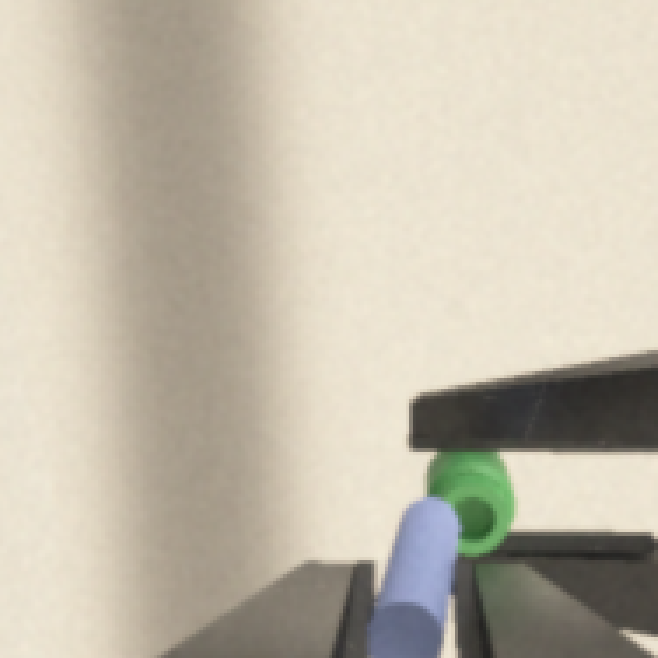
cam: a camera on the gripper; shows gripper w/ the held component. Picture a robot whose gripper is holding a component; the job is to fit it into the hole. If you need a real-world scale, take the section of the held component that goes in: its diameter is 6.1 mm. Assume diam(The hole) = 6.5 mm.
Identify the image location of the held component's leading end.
(431, 518)

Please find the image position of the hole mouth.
(472, 519)

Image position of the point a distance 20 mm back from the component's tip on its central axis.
(421, 562)

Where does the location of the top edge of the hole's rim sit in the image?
(472, 497)

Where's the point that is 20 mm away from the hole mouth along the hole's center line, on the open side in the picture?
(478, 560)

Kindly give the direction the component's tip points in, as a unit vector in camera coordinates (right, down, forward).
[0.06, -0.29, 0.95]

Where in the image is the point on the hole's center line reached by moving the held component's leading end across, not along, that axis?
(475, 542)

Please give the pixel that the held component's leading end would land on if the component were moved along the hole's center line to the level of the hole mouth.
(430, 497)

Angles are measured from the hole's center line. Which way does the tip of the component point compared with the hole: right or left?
Right

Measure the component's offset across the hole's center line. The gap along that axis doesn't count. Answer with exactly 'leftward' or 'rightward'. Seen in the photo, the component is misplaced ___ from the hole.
leftward

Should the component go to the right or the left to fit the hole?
It should go to the right.

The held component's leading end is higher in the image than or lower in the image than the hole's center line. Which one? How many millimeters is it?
3.3 mm higher

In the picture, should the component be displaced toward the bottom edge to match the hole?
Yes
